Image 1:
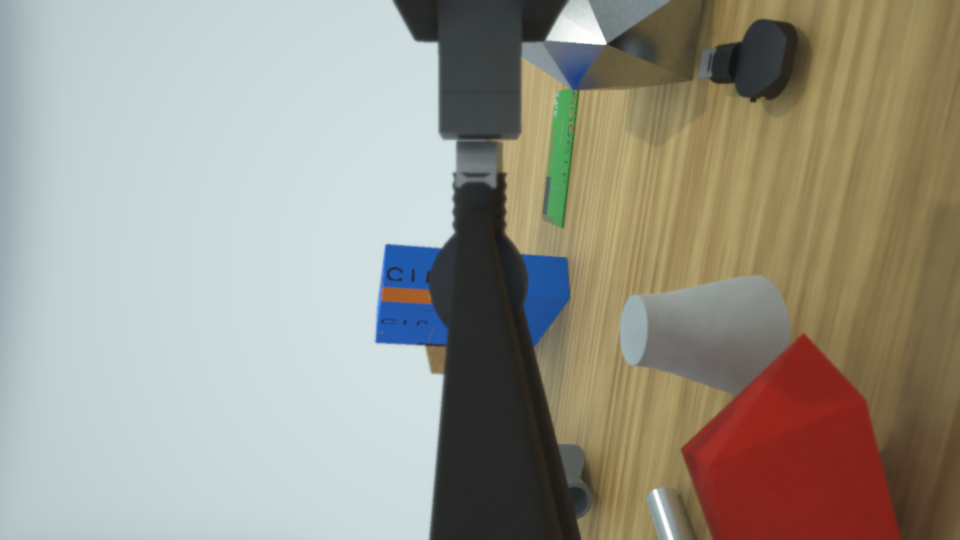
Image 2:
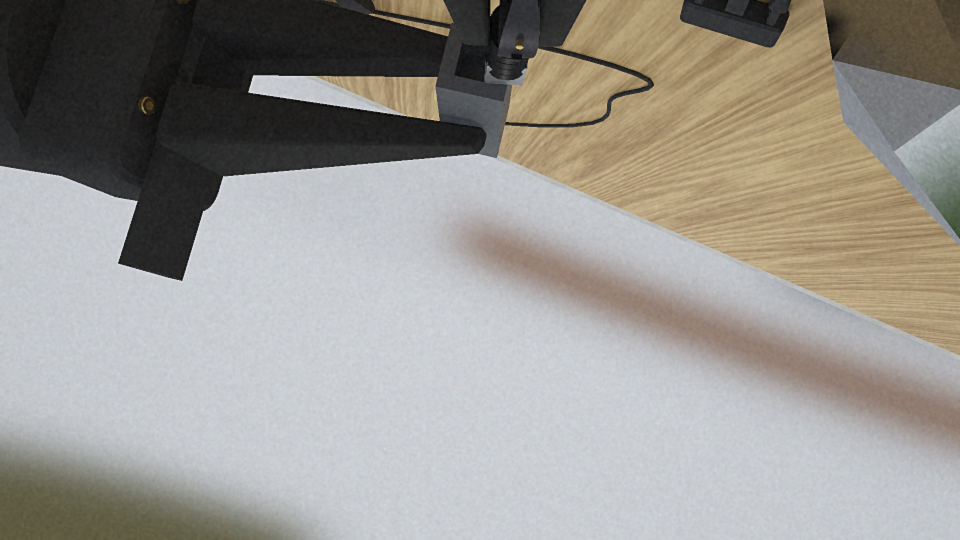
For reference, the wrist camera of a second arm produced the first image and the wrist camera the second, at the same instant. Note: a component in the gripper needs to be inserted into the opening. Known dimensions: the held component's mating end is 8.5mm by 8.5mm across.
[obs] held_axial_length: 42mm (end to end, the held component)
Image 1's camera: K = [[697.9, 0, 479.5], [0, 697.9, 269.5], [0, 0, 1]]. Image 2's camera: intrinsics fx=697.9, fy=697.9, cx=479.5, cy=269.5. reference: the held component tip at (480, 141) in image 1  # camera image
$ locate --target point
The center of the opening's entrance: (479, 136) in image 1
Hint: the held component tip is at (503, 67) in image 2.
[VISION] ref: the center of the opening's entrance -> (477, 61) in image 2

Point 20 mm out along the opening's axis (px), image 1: (479, 235)
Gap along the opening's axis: 0.4 mm
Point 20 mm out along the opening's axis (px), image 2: (477, 17)
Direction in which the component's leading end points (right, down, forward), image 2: [-0.06, 0.13, 0.99]
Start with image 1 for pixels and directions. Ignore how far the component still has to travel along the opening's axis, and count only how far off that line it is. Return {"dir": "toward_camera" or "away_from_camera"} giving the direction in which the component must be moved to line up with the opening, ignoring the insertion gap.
{"dir": "toward_camera"}
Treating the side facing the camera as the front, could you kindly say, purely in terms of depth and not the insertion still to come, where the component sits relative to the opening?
Behind it
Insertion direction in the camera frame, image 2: [-0.01, 0.15, 0.99]
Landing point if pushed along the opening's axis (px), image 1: (480, 139)
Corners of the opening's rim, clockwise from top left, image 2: (462, 40), (500, 48), (491, 83), (454, 75)
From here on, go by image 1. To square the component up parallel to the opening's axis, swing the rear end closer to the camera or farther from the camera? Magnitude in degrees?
Closer, 3°
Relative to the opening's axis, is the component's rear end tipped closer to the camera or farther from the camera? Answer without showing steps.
Farther
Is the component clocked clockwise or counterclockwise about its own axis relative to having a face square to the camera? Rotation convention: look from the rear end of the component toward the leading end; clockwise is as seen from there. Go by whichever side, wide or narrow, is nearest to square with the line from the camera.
Counterclockwise
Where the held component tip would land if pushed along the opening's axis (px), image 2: (503, 67)
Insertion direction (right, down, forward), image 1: [0.00, -0.99, -0.10]
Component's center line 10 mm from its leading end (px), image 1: (479, 189)
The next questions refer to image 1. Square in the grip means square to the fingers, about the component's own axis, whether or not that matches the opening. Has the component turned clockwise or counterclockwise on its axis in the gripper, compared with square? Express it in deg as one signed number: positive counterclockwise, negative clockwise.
0
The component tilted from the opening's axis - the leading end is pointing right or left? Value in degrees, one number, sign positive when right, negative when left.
0
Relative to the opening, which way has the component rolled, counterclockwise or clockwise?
Counterclockwise
